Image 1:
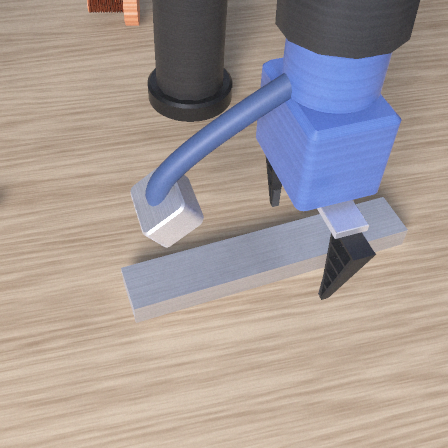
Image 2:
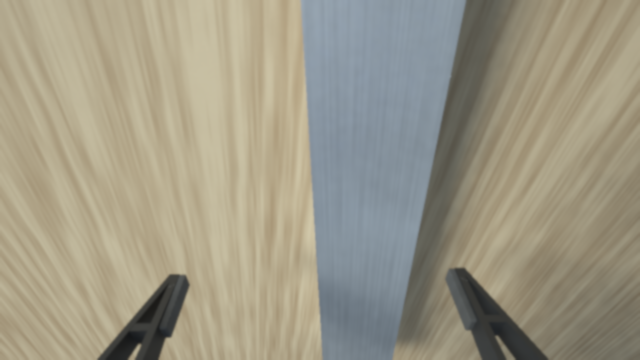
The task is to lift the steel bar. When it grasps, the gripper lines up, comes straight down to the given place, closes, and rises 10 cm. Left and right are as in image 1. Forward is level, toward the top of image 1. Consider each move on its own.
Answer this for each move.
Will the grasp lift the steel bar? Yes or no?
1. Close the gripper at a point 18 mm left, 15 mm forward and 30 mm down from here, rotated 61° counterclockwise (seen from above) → No
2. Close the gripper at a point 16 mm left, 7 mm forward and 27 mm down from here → Yes
